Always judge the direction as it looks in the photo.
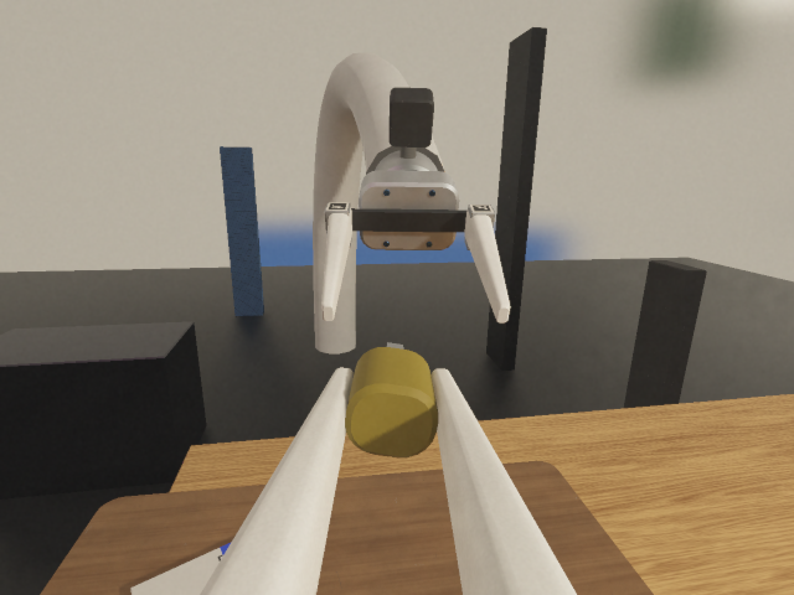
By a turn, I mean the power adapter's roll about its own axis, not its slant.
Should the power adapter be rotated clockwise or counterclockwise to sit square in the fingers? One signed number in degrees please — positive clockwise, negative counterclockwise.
-9
